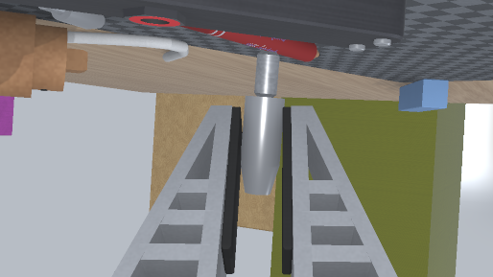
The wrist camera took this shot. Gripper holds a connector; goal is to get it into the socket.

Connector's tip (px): (268, 51)
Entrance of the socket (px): (154, 21)
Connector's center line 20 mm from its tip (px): (262, 133)
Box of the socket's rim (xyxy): [140, 18, 169, 24]
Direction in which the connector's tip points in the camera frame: [0.08, -1.00, -0.05]
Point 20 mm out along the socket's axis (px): (149, 115)
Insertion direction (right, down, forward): [0.06, -1.00, 0.00]
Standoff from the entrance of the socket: 2.5 mm
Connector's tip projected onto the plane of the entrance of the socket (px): (269, 41)

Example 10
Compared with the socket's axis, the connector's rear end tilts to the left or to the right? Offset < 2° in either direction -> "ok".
ok

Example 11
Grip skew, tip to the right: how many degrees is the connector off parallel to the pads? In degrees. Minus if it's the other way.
4

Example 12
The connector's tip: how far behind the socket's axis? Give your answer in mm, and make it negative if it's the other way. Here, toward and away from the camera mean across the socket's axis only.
14.8

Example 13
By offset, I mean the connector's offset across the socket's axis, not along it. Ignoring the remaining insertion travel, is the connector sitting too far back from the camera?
Yes.

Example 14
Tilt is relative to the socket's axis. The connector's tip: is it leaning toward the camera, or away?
toward

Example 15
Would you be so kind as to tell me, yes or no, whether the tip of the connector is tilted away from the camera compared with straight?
No
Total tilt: 3°
